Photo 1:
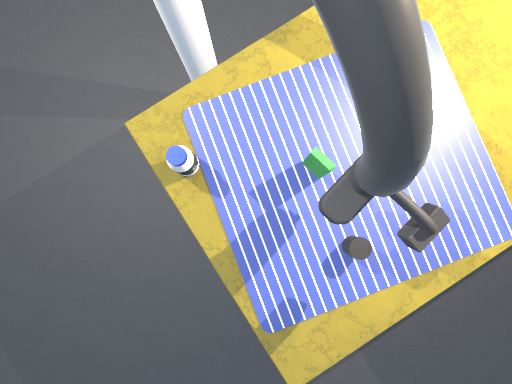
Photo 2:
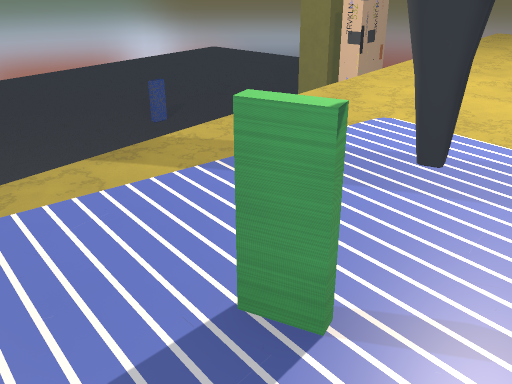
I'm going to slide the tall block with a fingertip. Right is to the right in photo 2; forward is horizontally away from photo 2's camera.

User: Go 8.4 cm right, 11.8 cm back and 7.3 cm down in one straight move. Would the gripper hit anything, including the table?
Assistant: Yes.
